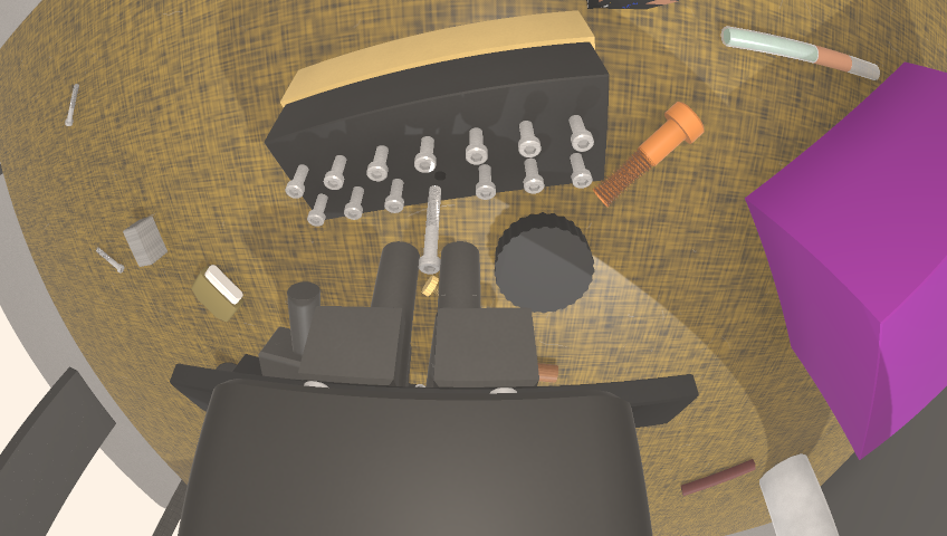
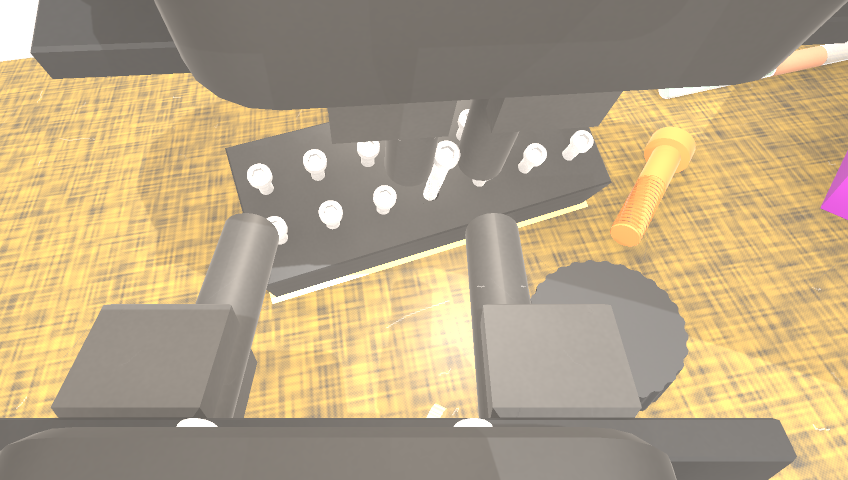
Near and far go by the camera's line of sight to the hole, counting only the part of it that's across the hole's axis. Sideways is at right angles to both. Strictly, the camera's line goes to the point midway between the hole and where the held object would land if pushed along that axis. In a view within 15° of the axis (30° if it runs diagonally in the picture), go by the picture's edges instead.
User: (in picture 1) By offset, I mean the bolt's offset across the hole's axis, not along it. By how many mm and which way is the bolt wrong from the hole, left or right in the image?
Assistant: 1 mm left
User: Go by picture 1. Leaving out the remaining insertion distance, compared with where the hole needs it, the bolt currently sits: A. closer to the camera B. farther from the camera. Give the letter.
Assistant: B
